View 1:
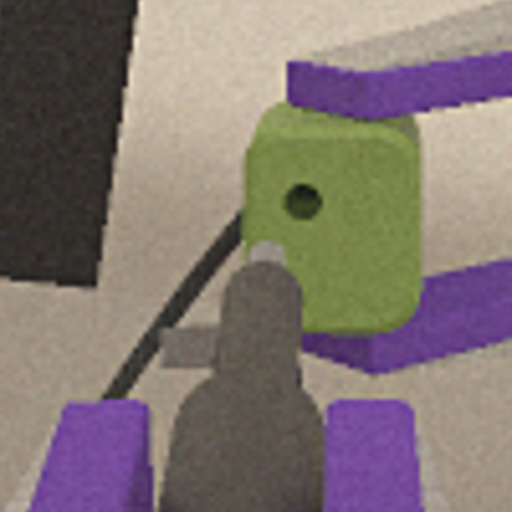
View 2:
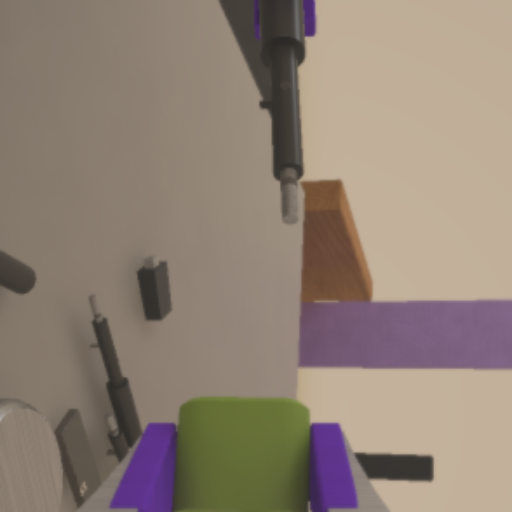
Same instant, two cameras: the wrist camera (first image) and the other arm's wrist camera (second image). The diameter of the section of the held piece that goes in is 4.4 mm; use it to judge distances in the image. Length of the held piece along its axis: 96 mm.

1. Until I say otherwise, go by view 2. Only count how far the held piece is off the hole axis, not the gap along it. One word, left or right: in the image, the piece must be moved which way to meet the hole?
left
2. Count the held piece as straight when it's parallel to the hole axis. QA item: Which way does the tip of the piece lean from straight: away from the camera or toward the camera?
The tip leans 1.7° away from the camera.
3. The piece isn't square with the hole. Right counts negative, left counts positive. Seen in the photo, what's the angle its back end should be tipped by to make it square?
-3.1°
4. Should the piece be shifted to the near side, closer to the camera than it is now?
Yes
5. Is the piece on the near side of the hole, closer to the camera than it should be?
No
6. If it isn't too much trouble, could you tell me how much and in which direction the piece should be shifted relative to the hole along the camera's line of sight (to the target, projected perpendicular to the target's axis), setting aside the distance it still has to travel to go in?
1.3 mm toward the camera
